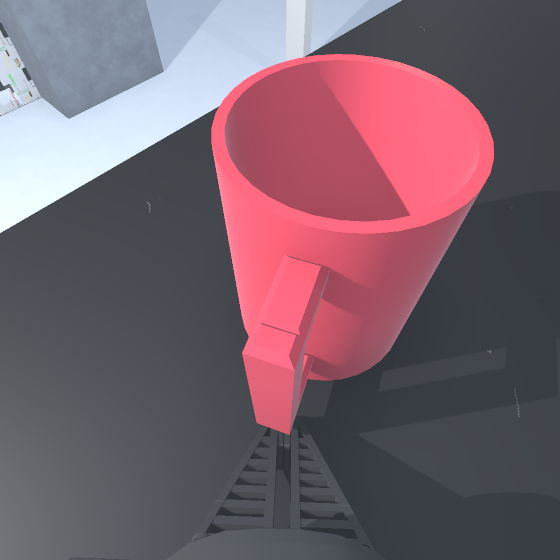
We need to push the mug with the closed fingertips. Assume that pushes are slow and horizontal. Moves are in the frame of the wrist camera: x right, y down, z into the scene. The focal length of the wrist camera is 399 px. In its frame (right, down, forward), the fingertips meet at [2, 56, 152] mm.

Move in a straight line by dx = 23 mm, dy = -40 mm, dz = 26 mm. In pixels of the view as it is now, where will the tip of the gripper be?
[335, 317]

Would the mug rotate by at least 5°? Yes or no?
Yes
